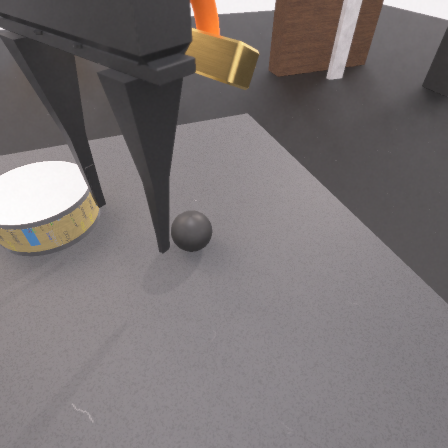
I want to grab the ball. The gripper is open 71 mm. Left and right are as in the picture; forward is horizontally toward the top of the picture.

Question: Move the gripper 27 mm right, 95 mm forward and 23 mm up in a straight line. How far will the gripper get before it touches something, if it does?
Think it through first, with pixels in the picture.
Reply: Path of the gripper's tip: (130, 226) to (177, 137)
Height above the table: 29 mm to 52 mm
Nothing is in the way.
Answer: All the way
